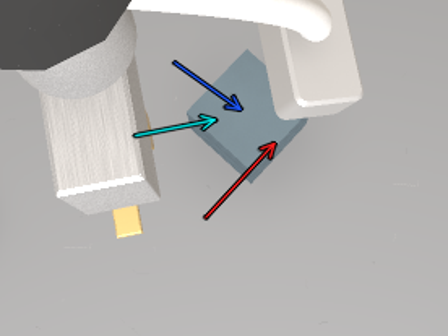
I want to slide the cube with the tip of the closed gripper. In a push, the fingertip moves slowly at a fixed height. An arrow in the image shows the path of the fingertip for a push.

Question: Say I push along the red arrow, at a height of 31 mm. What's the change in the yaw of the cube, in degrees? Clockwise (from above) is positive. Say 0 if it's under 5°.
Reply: -42
